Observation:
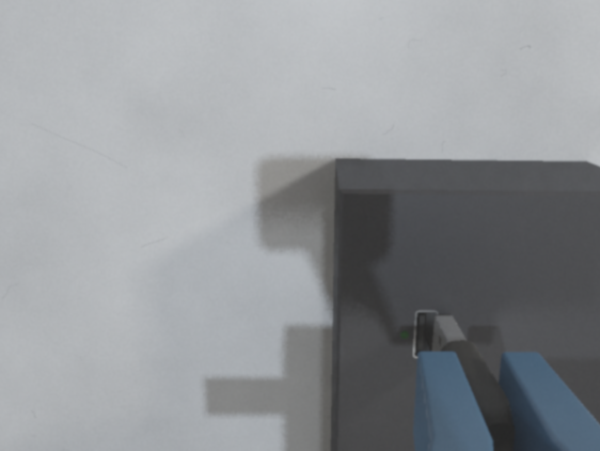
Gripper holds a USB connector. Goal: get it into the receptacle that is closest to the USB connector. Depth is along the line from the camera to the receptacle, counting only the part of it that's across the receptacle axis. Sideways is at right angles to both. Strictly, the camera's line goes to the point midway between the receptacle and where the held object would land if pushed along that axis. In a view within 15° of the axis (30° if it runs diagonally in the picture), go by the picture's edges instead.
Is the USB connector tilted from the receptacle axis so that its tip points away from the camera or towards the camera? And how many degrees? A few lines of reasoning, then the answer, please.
Tip at (441, 336)
30 mm back along its center line: (484, 420)
If it were straight, that would be at (475, 415)
The difference has a component of 9.0 px away from the camera
At about 4.36 px/mm, that's 9.0 / 4.36 = 2.1 mm
Its back end leans asin(2.1 / 30) = 4° that way, so its tip points towards the camera
Final answer: Towards, 4°

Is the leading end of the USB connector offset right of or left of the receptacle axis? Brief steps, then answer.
Tip at (441, 336), receptacle at (425, 334)
Gap along the axis ≈ 1.5 mm
Pushed straight in, it lands at (440, 333)
Its miss has a component of 14.1 px right
Scale that way ≈ 3.97 px/mm
Offset = 14.1 / 3.97 = 3.6 mm
Final answer: Right

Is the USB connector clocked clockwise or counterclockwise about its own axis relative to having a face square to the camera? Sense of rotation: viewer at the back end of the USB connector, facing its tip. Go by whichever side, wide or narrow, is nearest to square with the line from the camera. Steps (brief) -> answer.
Across its tip, its midline runs from (432, 337) to (450, 336)
Square to the camera, that would run from (433, 340) to (449, 332)
So it's rolled about 28° clockwise
Final answer: Clockwise

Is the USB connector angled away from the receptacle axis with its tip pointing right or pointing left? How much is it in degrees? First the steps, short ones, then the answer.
Tip at (441, 336)
30 mm back along its center line: (484, 420)
If it were straight, that would be at (475, 415)
The difference has a component of 7.0 px right
At about 5.14 px/mm, that's 7.0 / 5.14 = 1.4 mm
Its back end leans asin(1.4 / 30) = 3° that way, so its tip points left
Final answer: Left, 3°

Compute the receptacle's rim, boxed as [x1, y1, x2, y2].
[414, 311, 436, 356]

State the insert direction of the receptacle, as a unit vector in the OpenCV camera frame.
[-0.03, -0.25, 0.97]

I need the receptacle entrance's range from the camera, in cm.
14.0 cm
